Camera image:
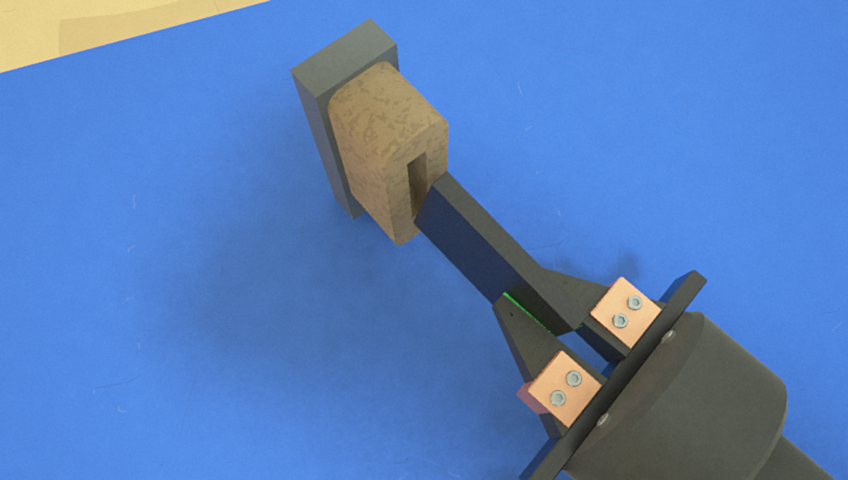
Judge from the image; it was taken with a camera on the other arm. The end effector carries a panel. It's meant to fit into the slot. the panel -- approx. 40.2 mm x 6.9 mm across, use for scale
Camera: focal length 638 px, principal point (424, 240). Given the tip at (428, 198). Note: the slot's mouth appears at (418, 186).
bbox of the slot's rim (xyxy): [406, 150, 428, 217]
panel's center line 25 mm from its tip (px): (479, 251)
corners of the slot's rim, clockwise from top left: (406, 164), (426, 150), (428, 205), (412, 217)
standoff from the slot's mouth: 5.8 mm
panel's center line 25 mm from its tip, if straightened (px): (476, 250)
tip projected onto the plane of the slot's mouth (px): (417, 187)
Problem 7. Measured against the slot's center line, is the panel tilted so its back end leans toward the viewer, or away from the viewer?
away
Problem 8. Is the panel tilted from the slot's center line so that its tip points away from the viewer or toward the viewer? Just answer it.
toward
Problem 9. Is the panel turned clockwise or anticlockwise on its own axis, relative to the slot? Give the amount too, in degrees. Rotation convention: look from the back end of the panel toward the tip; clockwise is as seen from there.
4° clockwise
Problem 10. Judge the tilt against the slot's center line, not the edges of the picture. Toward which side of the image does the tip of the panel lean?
Left
